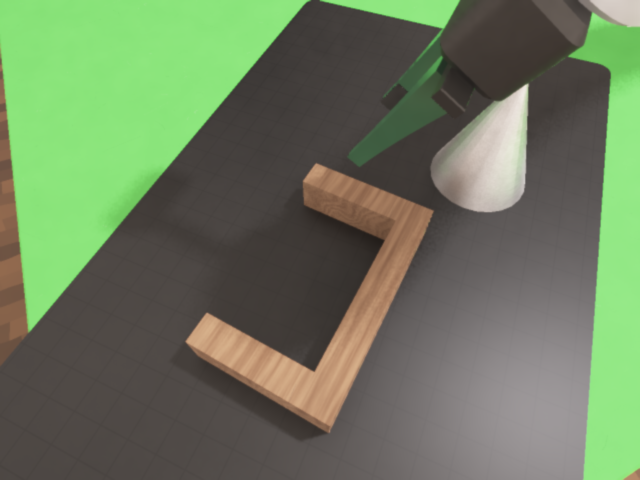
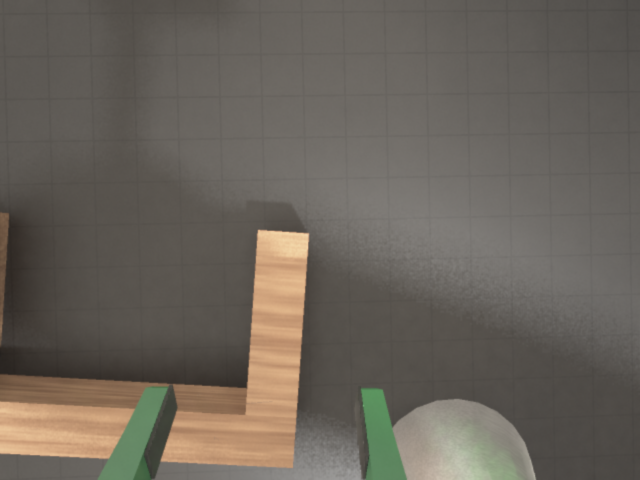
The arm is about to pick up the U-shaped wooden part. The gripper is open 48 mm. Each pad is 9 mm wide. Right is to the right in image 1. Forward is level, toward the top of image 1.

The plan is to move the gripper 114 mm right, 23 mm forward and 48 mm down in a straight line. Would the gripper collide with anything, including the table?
Yes.
